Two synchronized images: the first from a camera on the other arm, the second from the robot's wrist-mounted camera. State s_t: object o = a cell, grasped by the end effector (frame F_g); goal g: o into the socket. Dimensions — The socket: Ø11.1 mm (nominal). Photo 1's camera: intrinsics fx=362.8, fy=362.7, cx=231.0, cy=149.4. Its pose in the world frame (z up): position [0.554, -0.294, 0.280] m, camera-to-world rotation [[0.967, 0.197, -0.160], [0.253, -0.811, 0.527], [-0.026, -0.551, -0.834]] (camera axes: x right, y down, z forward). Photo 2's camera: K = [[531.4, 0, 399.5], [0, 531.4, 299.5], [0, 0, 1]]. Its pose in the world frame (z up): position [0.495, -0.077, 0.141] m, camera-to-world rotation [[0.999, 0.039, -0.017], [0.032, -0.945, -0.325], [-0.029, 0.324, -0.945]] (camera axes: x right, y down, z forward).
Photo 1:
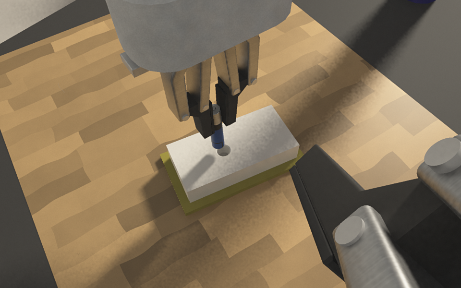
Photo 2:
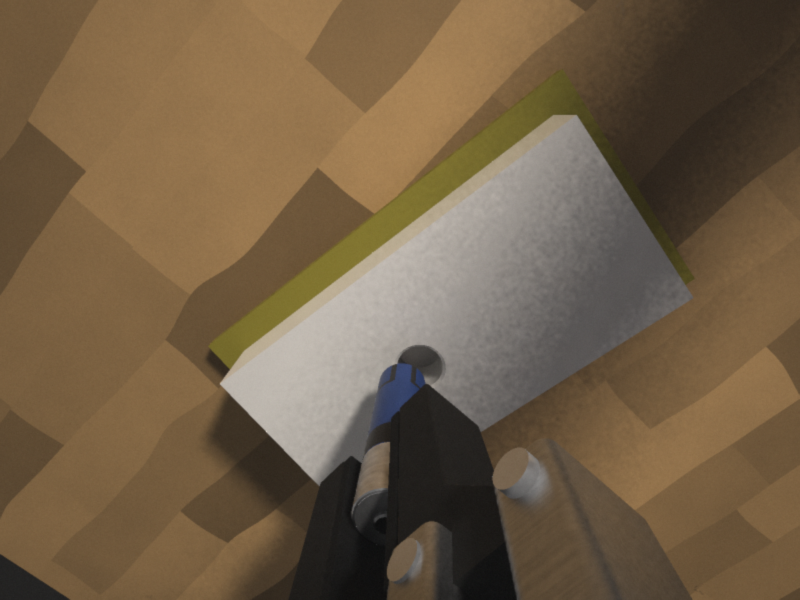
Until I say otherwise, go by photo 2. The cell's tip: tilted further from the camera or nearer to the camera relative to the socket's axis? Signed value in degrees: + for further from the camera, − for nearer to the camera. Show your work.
If it were straight, the cell would be seen about 28° from end-on
It's seen about 27° from end-on
Its back end leans 28 - 27 = 1° nearer to the camera, so its tip points further from the camera
Answer: 1
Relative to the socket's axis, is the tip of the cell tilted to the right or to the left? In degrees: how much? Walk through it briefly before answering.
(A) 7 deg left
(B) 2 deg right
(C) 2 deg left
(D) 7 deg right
Tip at [402, 383]
30 mm back along its center line: [392, 463]
If it were straight, that would be at [398, 465]
The difference has a component of 5.3 px to the left
At about 5.76 px/mm, that's 5.3 / 5.76 = 0.9 mm
Its back end leans asin(0.9 / 30) = 2° that way, so its tip points to the right
Answer: B
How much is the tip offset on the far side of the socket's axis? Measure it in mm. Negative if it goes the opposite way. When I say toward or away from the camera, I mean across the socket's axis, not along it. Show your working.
Photo 2: tip at [402, 383], socket at [419, 368]
Photo 1: tip at [218, 144], socket at [223, 150]
Let g be the gap along the axis, d the offset away from photo 2's camera, and s the offset to the right in photo 2
s ≈ -4.0 mm
In photo 2 it looks 3.4 mm out along the axis: 0.44 g + 0.9 d + 0.03 s = 3.4
In photo 1 it looks 5.5 mm out along the axis: 0.55 g - 0.79 d - 0.26 s = 5.5
Solving: g = 8.1 mm, d = 0.0 mm
Answer: 0.0
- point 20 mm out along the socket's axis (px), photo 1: [222, 136]
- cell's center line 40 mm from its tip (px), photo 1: [213, 112]
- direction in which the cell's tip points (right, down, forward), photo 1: [0.05, 0.57, 0.82]
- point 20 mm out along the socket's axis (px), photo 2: [420, 412]
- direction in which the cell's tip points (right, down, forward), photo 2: [0.06, -0.31, 0.95]
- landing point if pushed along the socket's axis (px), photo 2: [403, 368]
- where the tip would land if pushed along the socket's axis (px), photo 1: [218, 149]
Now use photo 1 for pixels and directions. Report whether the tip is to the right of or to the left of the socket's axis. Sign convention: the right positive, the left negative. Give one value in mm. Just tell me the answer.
-3.8
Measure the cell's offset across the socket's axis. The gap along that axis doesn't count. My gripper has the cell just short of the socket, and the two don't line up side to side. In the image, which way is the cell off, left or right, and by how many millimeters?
Left, 3.8 mm
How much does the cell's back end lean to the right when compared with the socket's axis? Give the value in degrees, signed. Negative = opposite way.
-1
